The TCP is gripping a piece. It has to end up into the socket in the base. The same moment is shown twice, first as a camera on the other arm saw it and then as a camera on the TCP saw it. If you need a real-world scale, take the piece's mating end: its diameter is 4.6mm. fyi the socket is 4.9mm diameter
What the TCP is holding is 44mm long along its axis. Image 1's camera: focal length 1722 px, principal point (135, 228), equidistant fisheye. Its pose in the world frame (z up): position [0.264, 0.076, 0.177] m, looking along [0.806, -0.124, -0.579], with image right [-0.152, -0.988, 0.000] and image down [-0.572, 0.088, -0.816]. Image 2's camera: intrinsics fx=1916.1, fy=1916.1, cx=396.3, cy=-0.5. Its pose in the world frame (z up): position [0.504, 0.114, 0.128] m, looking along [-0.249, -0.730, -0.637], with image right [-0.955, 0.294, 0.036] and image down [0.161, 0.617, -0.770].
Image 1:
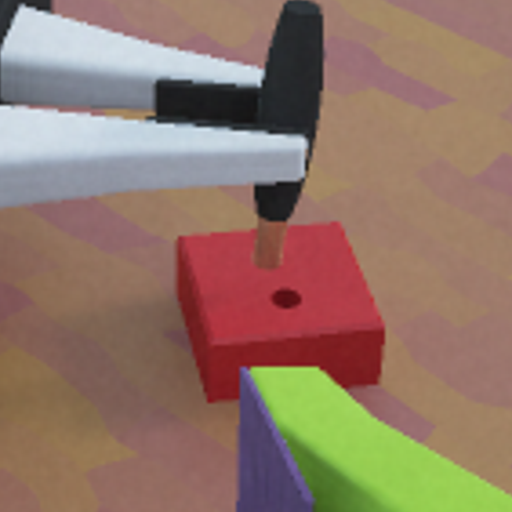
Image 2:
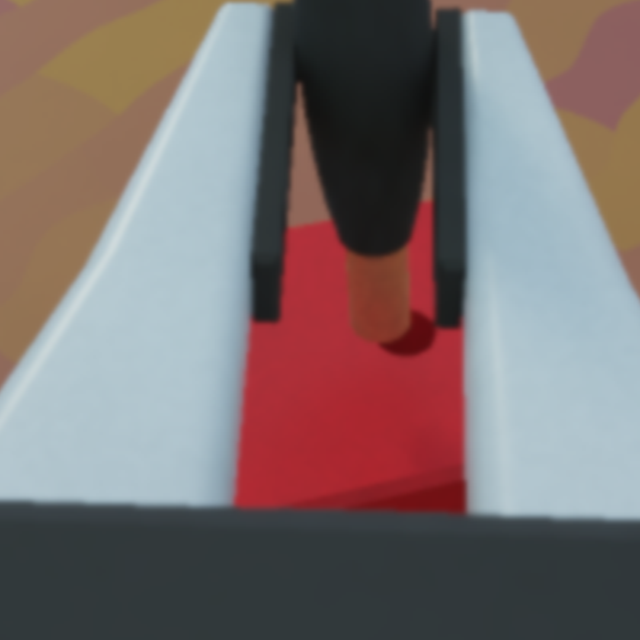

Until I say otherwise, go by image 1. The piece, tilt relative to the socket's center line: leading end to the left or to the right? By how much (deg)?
4 degrees left
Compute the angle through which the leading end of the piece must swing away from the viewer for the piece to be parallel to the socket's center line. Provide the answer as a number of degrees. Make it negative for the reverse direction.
4
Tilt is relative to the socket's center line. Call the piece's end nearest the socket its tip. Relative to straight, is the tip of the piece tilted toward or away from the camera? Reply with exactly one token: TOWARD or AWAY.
TOWARD
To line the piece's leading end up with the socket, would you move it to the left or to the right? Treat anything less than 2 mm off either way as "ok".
right
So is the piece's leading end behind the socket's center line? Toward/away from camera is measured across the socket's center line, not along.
yes
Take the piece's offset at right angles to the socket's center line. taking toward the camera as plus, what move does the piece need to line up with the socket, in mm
+2 mm
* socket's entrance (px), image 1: (286, 298)
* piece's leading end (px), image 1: (266, 262)
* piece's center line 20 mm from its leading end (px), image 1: (282, 150)
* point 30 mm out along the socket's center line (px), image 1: (296, 136)
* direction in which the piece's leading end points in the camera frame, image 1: [-0.08, 0.85, 0.53]
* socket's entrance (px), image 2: (404, 332)
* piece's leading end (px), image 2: (380, 321)
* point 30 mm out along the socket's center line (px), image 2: (422, 42)
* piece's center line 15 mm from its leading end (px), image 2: (371, 169)
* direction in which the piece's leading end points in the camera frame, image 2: [0.04, 0.81, 0.58]
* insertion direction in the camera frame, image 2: [-0.04, 0.77, 0.64]
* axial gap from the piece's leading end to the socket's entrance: 5 mm
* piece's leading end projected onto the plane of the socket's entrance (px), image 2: (378, 366)
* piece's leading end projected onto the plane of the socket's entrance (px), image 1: (265, 288)
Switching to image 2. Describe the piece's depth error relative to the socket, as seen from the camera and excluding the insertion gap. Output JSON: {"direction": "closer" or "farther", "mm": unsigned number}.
{"direction": "closer", "mm": 4}
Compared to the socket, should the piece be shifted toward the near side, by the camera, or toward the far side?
Toward the far side, 4 mm.
